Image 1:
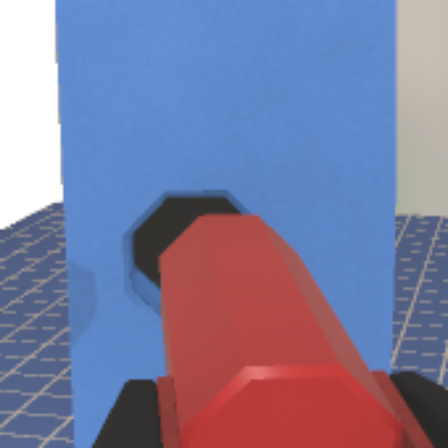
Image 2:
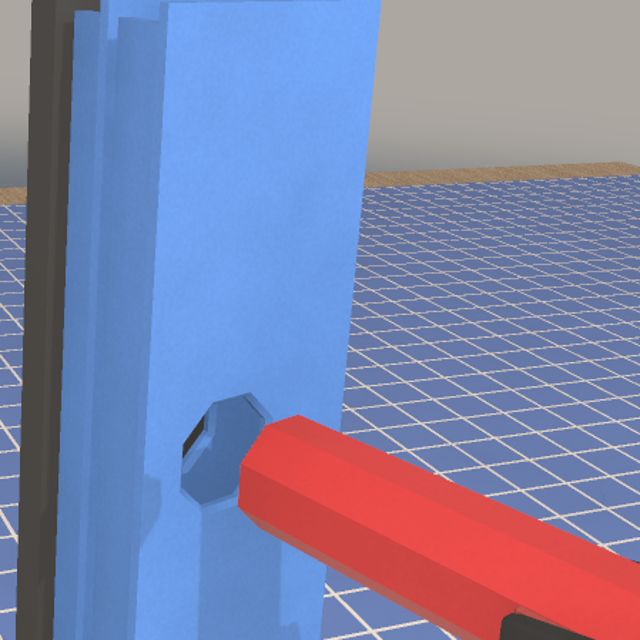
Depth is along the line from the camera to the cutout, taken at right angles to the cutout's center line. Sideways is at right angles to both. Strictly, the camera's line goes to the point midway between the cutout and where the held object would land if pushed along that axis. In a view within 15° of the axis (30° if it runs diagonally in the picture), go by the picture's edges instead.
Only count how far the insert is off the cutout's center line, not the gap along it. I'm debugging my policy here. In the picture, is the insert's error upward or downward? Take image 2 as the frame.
Upward

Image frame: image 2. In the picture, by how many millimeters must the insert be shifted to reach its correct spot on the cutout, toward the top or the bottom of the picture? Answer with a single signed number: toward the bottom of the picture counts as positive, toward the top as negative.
+2 mm

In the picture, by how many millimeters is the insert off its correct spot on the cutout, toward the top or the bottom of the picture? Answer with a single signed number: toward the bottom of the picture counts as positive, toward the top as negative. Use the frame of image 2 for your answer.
-2 mm

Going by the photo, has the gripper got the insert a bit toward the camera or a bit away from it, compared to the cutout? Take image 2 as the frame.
A bit away from the camera, 4 mm.

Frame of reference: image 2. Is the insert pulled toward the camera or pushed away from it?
pushed
